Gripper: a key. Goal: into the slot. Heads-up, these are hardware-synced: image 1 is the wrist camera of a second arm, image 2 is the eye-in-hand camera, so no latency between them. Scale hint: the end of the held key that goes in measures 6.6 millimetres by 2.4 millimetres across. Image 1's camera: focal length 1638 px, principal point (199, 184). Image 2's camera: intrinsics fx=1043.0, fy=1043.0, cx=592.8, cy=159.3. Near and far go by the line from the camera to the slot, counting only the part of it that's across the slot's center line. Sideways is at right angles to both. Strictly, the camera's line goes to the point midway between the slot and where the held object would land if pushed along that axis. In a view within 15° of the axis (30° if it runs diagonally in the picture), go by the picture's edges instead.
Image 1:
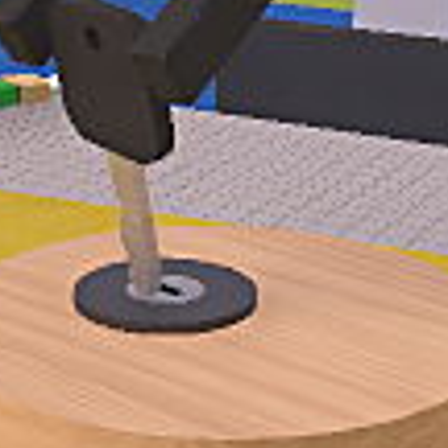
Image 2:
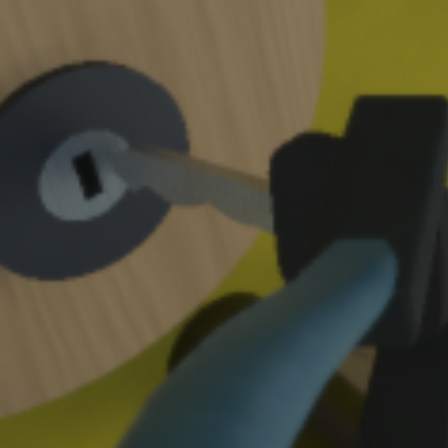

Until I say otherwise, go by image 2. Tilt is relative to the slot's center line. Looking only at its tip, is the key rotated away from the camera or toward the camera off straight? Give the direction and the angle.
Toward the camera, 6°

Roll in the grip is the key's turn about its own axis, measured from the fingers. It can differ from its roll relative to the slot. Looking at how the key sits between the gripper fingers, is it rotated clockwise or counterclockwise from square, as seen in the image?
Clockwise

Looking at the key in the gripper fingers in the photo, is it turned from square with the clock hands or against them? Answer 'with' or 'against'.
with

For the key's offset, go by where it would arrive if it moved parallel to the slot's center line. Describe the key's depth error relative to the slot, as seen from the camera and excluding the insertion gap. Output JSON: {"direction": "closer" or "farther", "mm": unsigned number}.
{"direction": "farther", "mm": 2.1}

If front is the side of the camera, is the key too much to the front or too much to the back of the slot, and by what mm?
Too much to the back, 2.1 mm.

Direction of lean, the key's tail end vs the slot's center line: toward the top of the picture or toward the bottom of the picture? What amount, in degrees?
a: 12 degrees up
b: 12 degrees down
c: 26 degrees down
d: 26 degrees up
a

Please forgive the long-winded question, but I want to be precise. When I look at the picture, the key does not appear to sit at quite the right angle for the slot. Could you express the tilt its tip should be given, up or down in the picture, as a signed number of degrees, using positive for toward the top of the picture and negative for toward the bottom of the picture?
+12°

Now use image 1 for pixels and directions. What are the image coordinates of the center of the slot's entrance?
(165, 289)

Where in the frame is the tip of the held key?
(147, 293)

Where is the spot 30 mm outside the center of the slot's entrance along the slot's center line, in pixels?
(167, 110)

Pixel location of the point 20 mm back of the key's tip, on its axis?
(128, 183)

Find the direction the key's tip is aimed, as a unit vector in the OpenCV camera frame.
[0.13, 0.88, 0.46]

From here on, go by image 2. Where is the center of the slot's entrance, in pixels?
(87, 175)

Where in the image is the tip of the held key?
(119, 161)

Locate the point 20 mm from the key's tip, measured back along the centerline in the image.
(241, 199)

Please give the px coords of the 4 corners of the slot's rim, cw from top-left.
(70, 159), (89, 149), (104, 191), (86, 201)

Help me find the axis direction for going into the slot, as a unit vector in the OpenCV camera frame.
[-0.80, -0.36, 0.48]

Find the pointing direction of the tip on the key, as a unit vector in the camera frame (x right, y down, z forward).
[-0.91, -0.24, 0.33]

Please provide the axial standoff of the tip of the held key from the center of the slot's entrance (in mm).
0.5 mm

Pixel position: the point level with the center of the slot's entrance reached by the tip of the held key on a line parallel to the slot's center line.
(117, 160)

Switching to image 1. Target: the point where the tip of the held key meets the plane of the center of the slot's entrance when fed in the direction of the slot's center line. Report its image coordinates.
(147, 295)

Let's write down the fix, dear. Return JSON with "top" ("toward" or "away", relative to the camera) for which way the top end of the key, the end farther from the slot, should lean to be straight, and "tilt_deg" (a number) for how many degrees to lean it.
{"top": "away", "tilt_deg": 10}

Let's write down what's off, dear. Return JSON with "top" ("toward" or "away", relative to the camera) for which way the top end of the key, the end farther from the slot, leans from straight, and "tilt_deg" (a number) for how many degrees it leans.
{"top": "toward", "tilt_deg": 10}
